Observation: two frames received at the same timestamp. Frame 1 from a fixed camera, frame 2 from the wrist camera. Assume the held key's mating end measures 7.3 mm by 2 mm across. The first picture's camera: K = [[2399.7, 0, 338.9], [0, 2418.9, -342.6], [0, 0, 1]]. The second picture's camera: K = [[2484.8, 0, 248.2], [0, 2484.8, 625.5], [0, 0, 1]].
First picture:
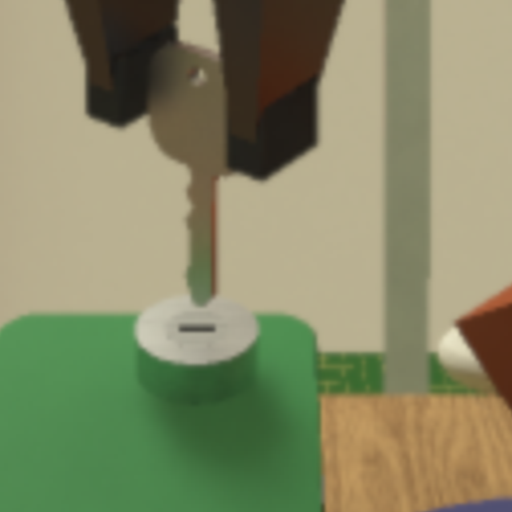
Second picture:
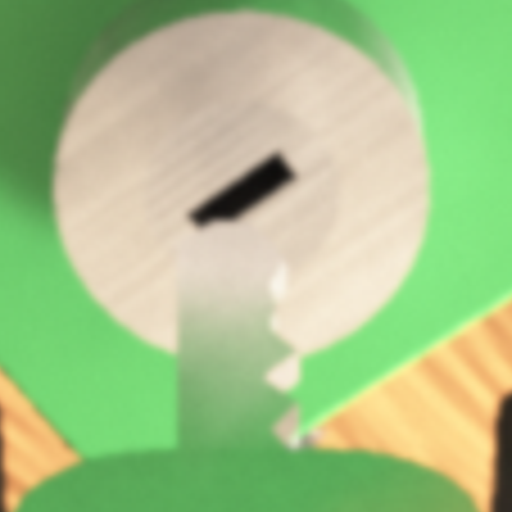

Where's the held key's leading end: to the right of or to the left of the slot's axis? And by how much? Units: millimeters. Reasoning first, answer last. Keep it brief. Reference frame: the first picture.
Tip at (200, 304), slot at (196, 328)
Gap along the axis ≈ 5.6 mm
Pushed straight in, it lands at (200, 328)
Its miss has a component of 3.6 px to the right
Scale that way ≈ 4.88 px/mm
Offset = 3.6 / 4.88 = 0.7 mm
Answer: 0.7 mm right
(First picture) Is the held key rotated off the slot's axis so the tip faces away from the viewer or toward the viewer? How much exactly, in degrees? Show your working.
Tip at (200, 304)
50 mm back along its center line: (201, 76)
If it were straight, that would be at (201, 81)
The difference has a component of 5.1 px away from the viewer
At about 2.34 px/mm, that's 5.1 / 2.34 = 2.2 mm
Its rear end leans asin(2.2 / 50) = 3° that way, so its tip points toward the viewer
Answer: 3° toward
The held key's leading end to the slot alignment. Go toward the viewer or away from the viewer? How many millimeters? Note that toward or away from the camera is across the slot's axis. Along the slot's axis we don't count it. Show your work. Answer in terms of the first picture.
The first picture: tip at (200, 304), slot at (196, 328)
The second picture: tip at (233, 235), slot at (241, 195)
Let g be the gap along the axis, d the offset away from the first picture's camera, and s the offset to the right in the first picture
s ≈ 0.7 mm
In the first picture it looks 4.7 mm out along the axis: 0.84 g + 0.54 d = 4.7
In the second picture it looks -0.5 mm across the axis (right is positive): 0.62 d - 0.78 s = -0.5
Solving: g = 5.5 mm, d = 0.1 mm
Answer: 0.1 mm toward
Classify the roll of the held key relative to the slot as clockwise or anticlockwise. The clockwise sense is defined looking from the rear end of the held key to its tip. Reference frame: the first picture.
clockwise
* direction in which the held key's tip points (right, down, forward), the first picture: [-0.02, 0.97, 0.25]
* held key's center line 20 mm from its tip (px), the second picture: (239, 380)
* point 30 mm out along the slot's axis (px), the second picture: (239, 395)
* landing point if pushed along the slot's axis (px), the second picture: (233, 202)
